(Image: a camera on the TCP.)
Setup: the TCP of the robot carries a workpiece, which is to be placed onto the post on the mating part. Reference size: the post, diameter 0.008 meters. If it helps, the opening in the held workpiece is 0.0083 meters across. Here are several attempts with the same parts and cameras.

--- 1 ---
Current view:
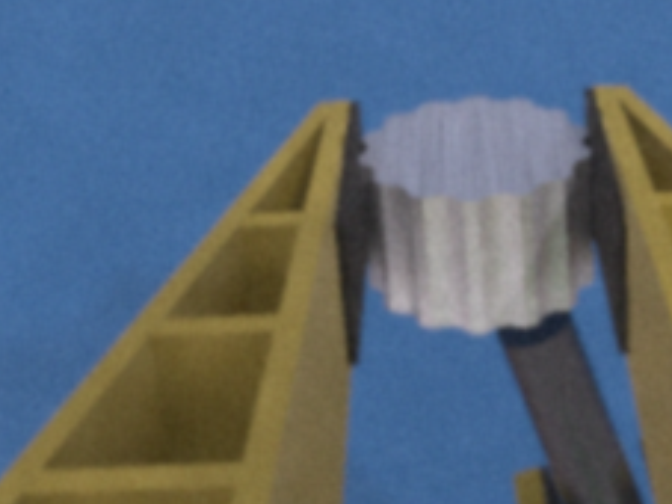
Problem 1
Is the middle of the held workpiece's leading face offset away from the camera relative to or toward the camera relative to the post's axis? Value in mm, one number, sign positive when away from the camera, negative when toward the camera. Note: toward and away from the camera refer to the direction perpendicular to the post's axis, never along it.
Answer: -2
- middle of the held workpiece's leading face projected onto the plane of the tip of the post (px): x=511, y=342
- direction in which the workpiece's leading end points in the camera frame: [0.08, 0.94, 0.33]
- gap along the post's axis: 9 mm

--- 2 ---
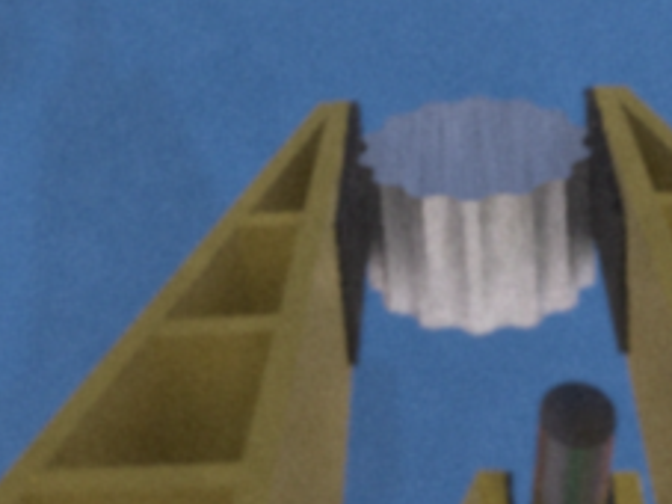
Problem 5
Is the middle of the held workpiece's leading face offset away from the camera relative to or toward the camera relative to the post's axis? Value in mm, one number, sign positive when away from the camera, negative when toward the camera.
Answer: 5
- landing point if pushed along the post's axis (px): x=477, y=363
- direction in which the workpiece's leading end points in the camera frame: [0.08, 0.94, 0.33]
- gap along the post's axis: 16 mm

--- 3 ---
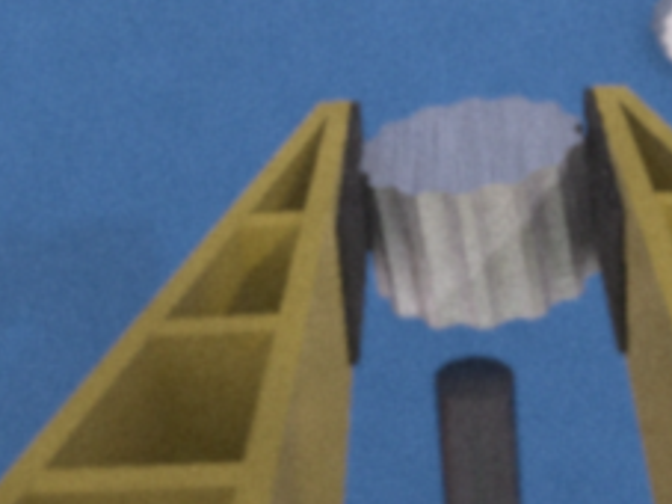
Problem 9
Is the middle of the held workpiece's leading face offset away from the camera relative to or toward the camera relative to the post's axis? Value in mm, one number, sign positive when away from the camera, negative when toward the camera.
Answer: 4
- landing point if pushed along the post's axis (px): x=494, y=356
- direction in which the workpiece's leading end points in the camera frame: [0.18, 0.94, 0.27]
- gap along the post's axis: 10 mm

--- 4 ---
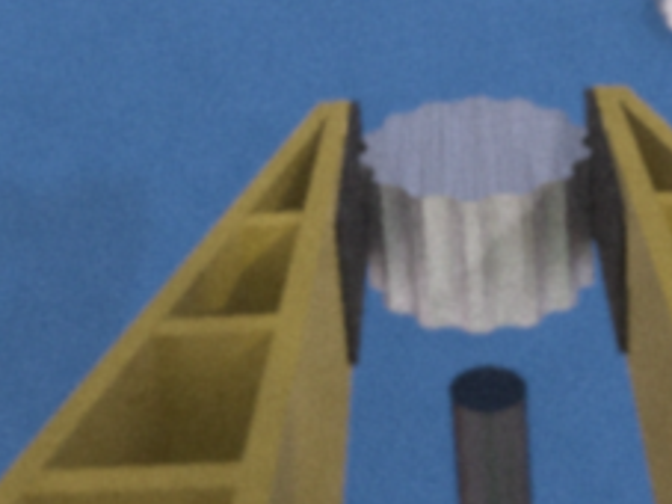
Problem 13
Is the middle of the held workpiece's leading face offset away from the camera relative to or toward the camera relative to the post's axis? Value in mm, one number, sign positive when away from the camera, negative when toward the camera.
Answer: 0
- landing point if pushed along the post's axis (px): x=489, y=388
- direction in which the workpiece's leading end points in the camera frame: [0.08, 0.94, 0.33]
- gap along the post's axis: 14 mm

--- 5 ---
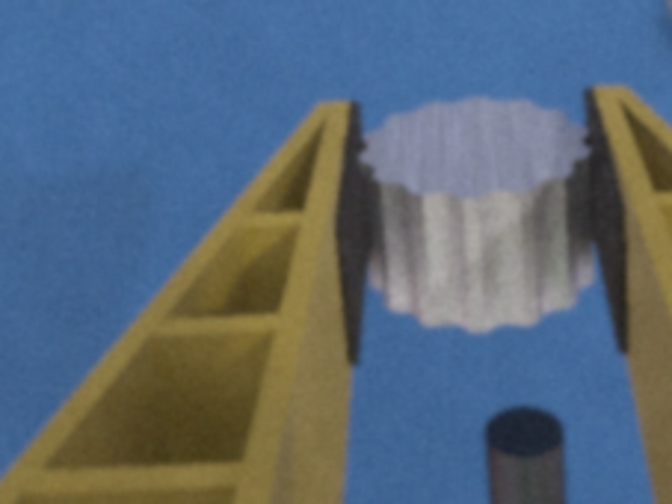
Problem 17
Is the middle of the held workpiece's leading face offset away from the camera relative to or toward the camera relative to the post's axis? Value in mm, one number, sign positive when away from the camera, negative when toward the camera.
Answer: 4
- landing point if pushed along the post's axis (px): x=490, y=409
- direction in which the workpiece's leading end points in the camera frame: [0.08, 0.95, 0.31]
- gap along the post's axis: 17 mm
